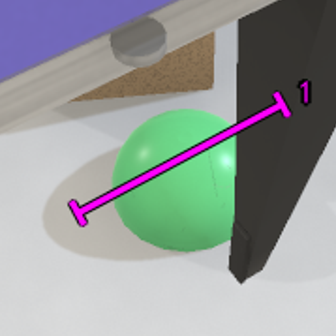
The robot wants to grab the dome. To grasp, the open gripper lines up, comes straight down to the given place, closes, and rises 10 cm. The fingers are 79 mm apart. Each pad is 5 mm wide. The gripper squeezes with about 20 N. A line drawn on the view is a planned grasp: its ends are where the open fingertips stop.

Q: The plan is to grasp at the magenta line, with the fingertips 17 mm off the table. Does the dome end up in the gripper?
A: No.
